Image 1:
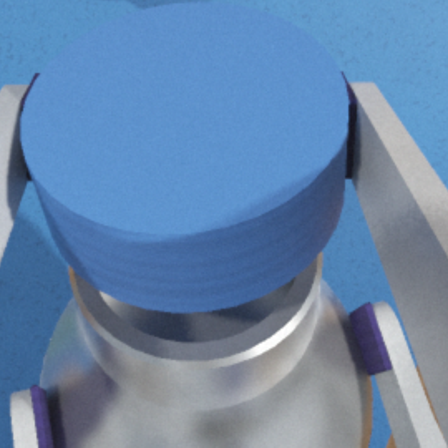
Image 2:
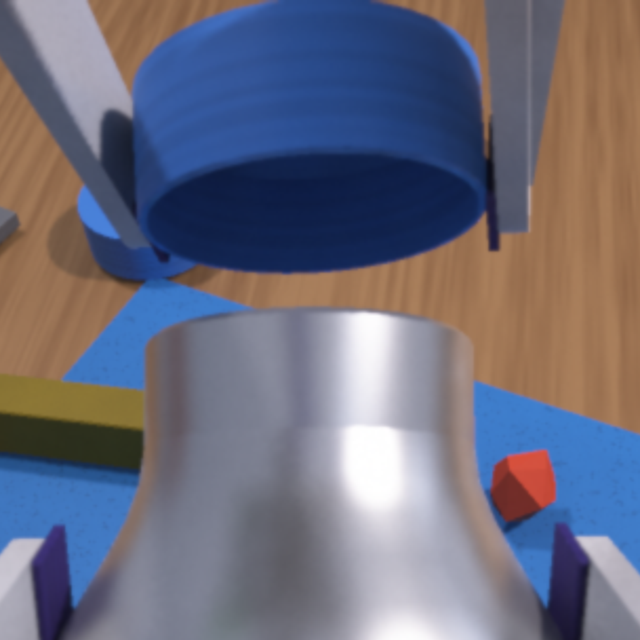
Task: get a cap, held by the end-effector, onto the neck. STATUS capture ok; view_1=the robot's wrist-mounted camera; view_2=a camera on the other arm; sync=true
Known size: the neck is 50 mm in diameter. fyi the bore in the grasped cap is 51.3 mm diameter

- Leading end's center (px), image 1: (193, 180)
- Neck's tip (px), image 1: (194, 246)
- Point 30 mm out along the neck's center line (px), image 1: (187, 141)
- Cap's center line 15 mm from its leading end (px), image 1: (185, 121)
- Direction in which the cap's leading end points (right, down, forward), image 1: [0.10, 0.76, 0.64]
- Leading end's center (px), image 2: (312, 222)
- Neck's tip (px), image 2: (308, 346)
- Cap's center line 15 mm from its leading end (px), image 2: (307, 128)
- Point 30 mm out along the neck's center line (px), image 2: (307, 155)
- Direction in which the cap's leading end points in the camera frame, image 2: [0.05, 1.00, -0.07]
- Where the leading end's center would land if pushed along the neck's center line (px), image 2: (313, 346)
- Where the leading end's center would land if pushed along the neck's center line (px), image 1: (197, 245)
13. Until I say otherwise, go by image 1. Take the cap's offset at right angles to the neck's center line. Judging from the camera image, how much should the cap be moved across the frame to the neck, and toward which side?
0.7 mm toward the left
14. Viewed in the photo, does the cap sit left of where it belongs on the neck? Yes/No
No
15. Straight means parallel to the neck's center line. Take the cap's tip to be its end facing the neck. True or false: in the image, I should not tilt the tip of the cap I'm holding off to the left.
False
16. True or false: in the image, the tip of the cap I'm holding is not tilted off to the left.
True
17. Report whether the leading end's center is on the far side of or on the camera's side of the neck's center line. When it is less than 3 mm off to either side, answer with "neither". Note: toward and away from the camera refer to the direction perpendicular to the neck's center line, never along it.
neither
